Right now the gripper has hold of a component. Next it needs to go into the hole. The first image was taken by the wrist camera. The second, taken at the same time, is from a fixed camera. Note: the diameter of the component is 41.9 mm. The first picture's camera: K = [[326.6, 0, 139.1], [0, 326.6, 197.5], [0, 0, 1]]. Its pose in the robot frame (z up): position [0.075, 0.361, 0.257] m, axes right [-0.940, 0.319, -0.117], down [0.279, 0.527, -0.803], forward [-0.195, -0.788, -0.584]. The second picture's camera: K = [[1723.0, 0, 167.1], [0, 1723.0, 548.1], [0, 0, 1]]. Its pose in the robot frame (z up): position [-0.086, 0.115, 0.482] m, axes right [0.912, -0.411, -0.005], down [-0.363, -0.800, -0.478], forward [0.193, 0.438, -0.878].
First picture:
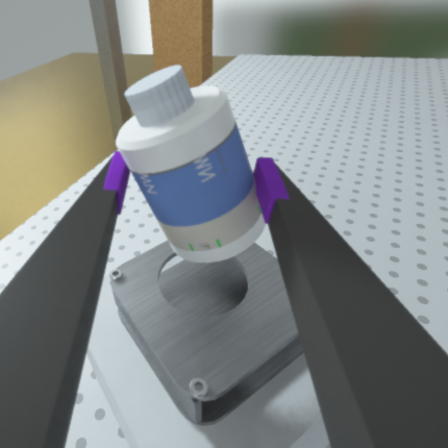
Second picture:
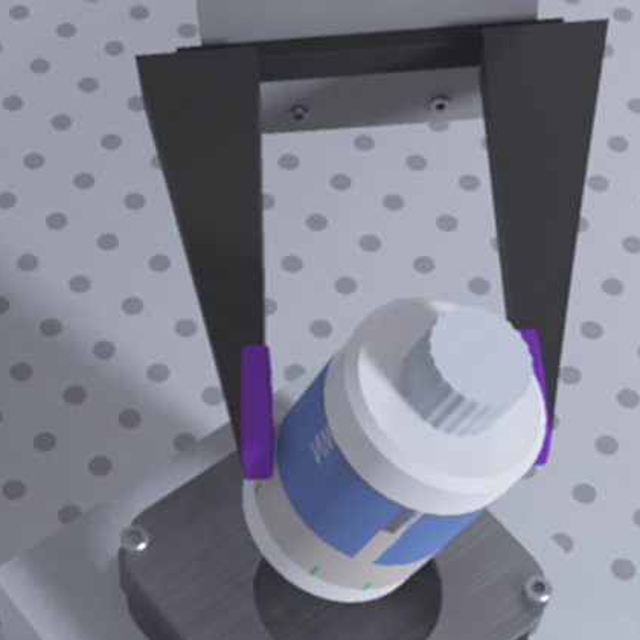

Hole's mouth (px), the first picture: [202, 277]
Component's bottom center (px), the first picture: [217, 229]
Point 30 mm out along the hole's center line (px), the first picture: [201, 232]
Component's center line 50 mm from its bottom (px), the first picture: [172, 127]
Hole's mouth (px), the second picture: [347, 587]
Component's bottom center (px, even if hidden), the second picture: [330, 515]
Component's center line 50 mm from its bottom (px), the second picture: [436, 403]
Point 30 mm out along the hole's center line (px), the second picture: [359, 523]
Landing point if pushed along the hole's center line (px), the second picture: [319, 584]
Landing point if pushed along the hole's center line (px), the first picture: [215, 278]
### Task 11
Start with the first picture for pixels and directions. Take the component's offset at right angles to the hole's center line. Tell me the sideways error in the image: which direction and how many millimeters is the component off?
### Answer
Right, 6.6 mm
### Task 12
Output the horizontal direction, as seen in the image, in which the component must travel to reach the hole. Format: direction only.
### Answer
left
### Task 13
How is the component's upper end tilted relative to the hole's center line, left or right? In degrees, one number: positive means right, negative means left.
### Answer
-19
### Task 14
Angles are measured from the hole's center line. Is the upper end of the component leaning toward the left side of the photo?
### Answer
Yes
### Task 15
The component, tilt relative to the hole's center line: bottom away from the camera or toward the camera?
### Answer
Toward
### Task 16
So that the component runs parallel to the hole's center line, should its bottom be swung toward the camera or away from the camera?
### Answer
Away
